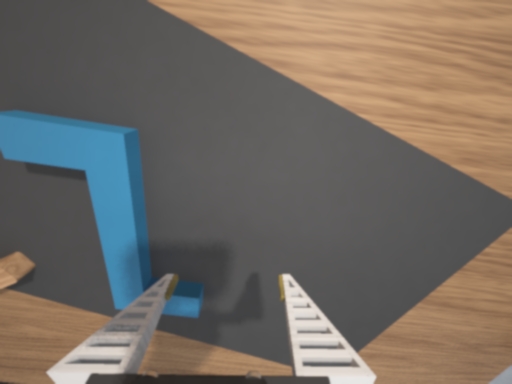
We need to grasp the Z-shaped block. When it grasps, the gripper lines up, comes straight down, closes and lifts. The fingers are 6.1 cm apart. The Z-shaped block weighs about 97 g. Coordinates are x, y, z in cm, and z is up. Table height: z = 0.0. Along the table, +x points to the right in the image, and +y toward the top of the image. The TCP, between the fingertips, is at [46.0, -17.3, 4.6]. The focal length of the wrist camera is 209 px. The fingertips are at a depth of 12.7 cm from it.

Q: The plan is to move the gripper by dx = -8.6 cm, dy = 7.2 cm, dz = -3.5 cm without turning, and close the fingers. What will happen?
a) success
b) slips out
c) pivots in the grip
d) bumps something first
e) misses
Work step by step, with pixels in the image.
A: Open fingertips: [39, 145] and [137, 144]
Their height above the table: 1.1 cm
Way in: a finger hits the Z-shaped block at [27, 144].
Answer: d

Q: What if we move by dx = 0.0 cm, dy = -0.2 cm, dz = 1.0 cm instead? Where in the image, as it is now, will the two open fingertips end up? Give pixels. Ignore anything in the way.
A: [172, 292] and [279, 293]

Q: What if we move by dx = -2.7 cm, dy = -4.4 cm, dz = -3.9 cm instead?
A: [171, 276] and [241, 276]
